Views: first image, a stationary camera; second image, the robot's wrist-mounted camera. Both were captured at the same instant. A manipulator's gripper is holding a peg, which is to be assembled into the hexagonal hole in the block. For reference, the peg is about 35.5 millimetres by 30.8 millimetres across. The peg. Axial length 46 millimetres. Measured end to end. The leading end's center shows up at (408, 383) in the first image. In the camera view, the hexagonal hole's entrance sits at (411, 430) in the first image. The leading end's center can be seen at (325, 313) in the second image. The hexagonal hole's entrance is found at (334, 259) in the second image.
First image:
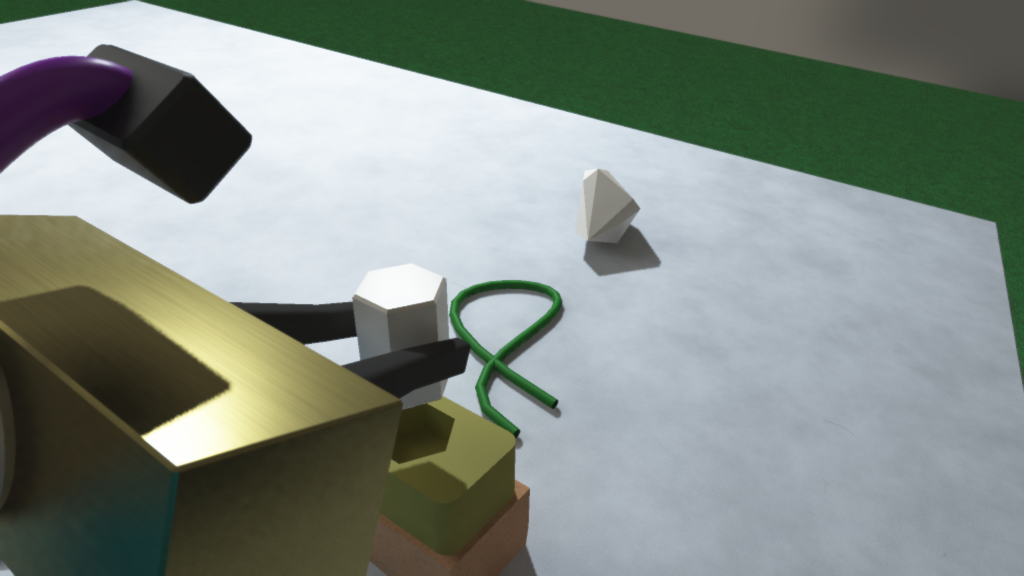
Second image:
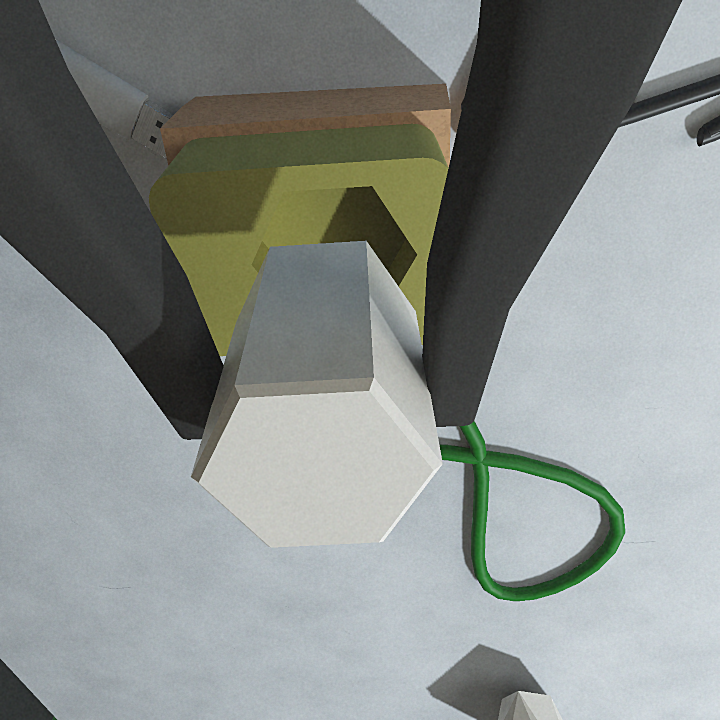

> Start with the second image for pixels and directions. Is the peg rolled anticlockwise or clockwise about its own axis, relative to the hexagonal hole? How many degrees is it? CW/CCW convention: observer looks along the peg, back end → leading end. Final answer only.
0.0°

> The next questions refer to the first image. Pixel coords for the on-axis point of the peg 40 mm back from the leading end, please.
(401, 299)

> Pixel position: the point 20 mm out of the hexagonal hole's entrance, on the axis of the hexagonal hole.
(408, 393)

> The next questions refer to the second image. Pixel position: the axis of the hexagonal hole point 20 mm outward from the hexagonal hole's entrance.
(331, 300)

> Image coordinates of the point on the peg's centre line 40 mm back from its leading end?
(317, 447)

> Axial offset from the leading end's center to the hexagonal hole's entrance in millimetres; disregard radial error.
25.9 mm

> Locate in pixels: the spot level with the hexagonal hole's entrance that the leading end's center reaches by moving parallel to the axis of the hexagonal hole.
(329, 258)

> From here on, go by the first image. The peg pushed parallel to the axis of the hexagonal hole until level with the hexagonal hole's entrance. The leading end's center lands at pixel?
(412, 432)
